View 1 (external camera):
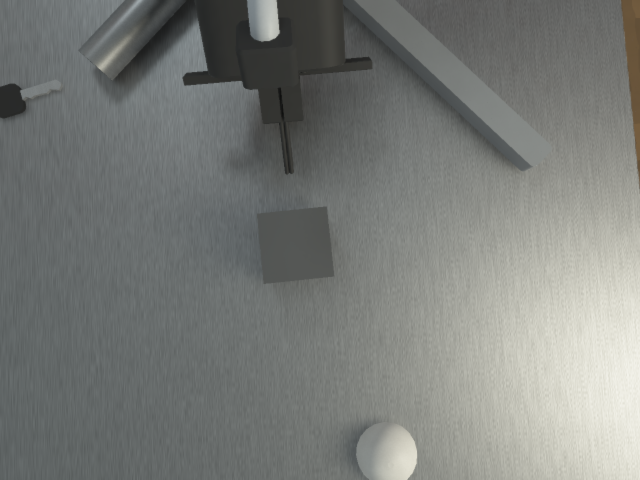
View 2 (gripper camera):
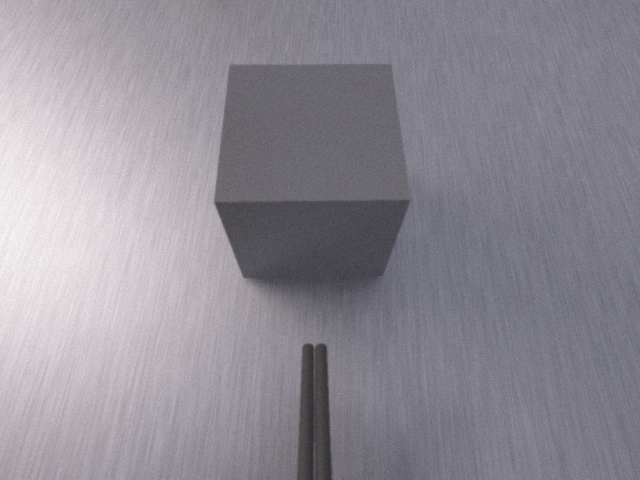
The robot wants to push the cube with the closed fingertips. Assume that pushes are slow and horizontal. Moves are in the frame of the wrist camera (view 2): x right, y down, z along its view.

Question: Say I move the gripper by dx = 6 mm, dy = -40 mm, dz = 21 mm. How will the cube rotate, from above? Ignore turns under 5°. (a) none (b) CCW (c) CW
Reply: b
